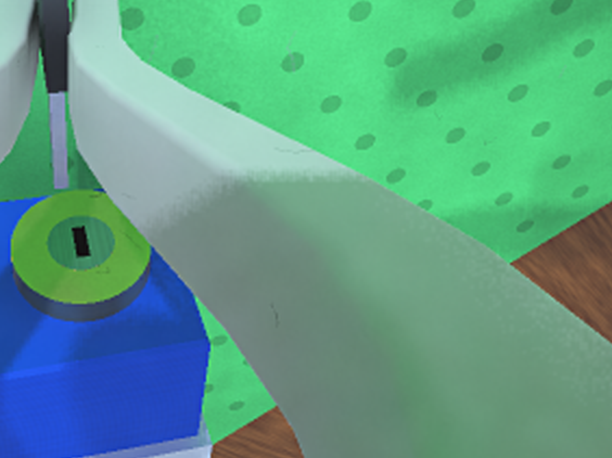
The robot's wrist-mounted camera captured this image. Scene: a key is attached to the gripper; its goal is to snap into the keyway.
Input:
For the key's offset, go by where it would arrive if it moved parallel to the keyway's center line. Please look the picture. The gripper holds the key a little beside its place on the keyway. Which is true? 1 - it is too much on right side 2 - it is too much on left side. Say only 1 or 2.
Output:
2
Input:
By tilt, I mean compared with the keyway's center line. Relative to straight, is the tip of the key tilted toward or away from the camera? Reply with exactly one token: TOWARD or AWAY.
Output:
AWAY
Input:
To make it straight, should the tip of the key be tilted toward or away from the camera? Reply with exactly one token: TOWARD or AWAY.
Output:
TOWARD
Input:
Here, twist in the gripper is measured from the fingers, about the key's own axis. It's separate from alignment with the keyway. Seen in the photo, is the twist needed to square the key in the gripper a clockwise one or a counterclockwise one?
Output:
It's a clockwise twist.
